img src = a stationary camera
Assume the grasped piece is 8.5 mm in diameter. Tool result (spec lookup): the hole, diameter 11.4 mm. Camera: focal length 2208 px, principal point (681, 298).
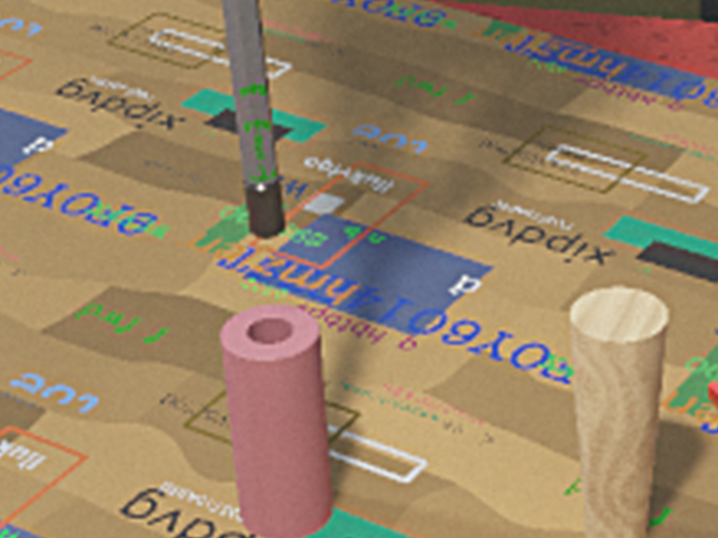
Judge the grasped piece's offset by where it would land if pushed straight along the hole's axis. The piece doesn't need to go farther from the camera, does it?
Yes, it does.
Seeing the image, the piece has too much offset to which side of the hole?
The right
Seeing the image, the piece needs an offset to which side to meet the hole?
The left
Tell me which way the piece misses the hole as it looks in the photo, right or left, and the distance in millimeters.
Right, 1.5 millimeters
